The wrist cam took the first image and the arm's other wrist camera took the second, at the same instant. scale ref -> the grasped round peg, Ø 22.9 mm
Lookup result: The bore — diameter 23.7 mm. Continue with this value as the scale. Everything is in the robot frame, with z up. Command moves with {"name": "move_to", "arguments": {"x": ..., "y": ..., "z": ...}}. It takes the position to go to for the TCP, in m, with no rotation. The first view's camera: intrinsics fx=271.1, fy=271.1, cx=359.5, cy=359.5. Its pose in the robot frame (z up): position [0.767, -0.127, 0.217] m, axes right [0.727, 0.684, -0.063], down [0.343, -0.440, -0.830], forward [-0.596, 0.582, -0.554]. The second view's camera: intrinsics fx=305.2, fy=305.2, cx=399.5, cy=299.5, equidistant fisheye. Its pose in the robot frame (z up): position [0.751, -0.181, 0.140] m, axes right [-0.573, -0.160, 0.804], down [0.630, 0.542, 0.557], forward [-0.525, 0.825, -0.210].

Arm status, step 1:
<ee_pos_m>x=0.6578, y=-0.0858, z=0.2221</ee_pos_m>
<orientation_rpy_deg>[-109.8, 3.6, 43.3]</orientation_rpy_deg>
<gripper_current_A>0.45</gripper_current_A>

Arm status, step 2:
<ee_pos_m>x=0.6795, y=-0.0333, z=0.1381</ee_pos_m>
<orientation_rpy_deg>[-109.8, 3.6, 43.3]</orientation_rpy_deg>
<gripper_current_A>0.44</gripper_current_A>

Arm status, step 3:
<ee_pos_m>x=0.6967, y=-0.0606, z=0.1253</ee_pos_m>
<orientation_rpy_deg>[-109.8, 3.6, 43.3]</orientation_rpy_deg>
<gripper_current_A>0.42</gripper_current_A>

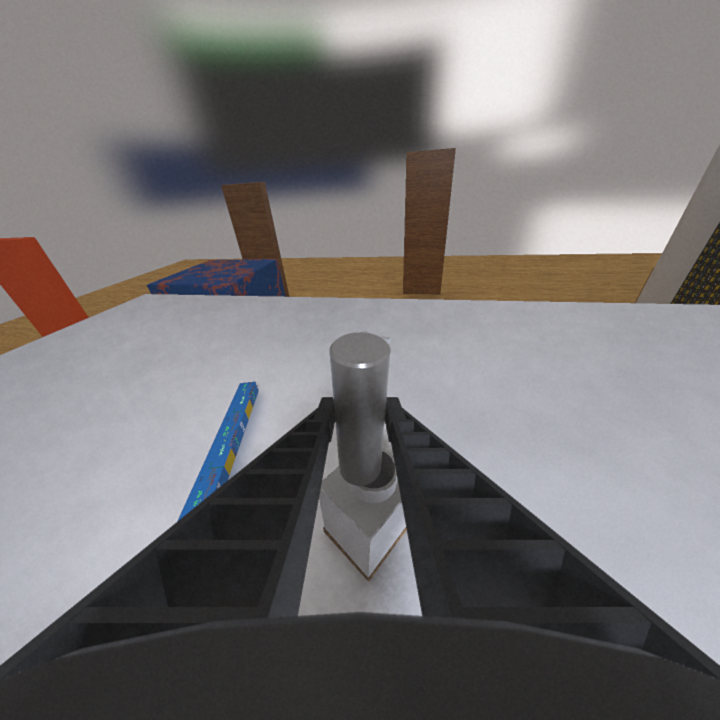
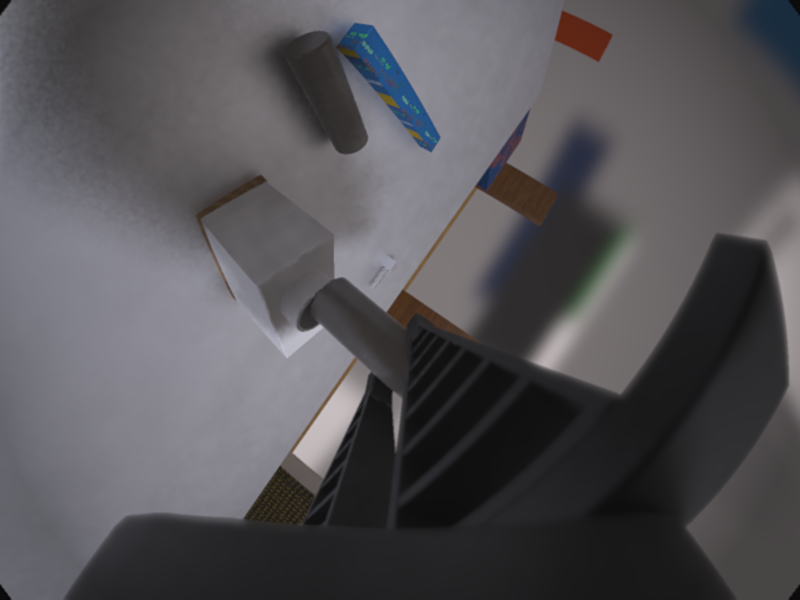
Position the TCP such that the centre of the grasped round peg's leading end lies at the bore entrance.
{"name": "move_to", "arguments": {"x": 0.7022, "y": -0.0559, "z": 0.1247}}
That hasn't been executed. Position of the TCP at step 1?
x=0.6578, y=-0.0858, z=0.2221
